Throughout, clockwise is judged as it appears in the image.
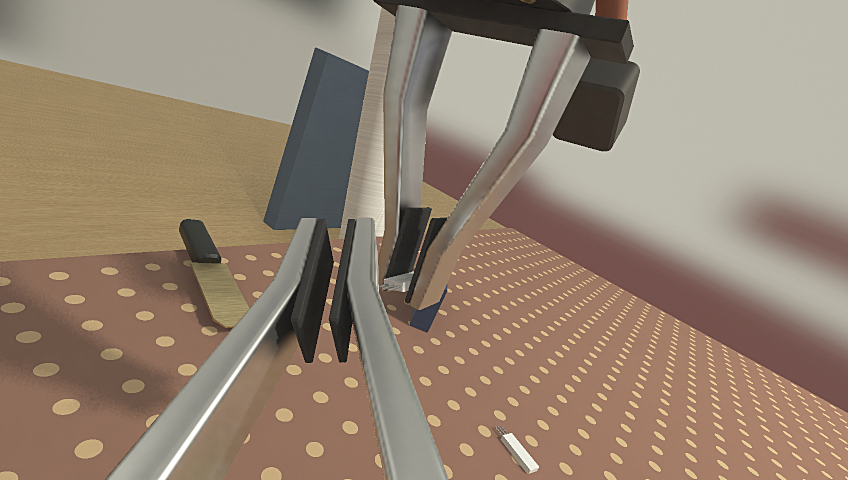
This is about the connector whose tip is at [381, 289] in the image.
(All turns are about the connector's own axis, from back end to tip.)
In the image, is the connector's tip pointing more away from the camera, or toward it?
toward
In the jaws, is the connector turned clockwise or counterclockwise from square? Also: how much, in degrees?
counterclockwise, 16°
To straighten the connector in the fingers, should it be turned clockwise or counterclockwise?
clockwise
